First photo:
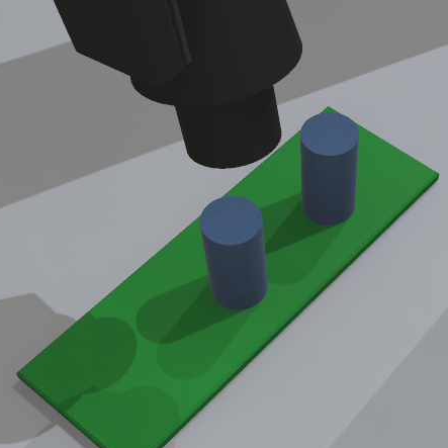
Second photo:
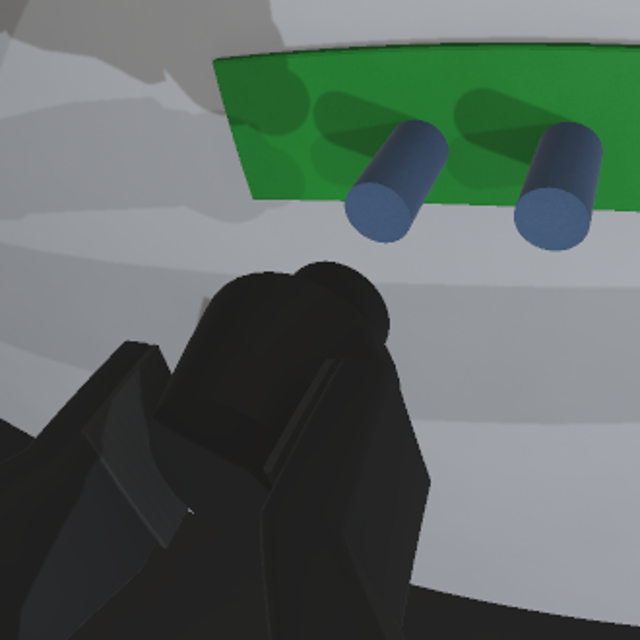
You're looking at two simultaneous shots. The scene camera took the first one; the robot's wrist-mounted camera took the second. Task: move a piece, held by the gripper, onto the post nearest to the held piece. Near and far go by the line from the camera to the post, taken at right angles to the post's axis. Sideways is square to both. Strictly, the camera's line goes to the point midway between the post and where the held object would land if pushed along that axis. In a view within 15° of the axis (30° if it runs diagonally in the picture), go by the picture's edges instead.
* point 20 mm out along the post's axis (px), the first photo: (223, 162)
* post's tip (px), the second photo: (377, 213)
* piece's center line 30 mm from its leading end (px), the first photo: (204, 6)
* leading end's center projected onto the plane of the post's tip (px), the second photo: (385, 223)
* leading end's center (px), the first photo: (234, 141)

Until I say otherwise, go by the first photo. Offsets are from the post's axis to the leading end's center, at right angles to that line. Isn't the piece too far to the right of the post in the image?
Yes

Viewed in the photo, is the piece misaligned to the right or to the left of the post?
Right

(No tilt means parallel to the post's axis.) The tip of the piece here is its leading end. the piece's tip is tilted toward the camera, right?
yes
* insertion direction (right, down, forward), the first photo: [0.00, 0.50, 0.86]
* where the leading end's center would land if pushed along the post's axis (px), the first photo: (242, 221)
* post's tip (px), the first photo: (230, 220)
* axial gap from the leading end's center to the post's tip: 27.1 mm
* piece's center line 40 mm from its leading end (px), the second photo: (239, 465)
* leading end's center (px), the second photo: (336, 313)
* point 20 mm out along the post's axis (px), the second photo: (339, 276)

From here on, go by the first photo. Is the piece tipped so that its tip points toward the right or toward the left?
Its tip points toward the right.

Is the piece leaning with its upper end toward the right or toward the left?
Its upper end is leaning toward the left.
